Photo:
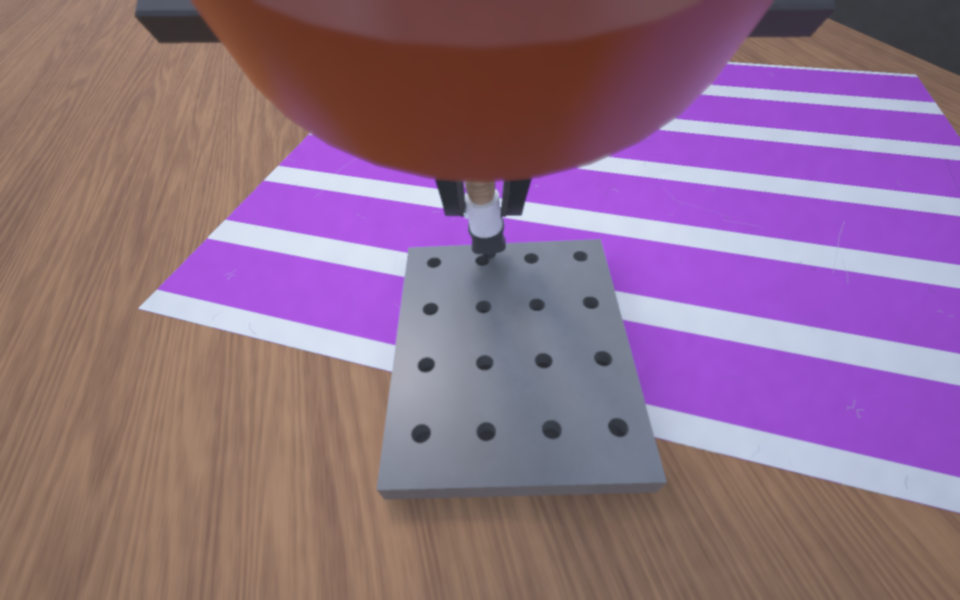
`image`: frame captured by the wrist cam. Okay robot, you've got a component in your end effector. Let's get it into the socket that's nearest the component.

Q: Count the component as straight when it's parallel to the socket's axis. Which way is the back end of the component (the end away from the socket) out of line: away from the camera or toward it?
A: Toward it
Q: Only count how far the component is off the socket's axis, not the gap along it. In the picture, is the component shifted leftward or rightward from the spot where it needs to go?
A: It's shifted rightward.
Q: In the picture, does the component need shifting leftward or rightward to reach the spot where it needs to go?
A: It needs shifting leftward.
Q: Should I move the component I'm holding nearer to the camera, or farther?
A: I should move it nearer.
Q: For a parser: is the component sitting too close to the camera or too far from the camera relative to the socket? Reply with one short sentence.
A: It is too far from the camera.
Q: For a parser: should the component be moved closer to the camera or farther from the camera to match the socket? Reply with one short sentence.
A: It should be moved closer to the camera.
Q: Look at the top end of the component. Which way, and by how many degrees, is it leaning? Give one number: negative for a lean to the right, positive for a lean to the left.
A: +4°
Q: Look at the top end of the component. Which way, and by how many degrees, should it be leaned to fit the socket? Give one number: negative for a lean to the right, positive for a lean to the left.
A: -4°
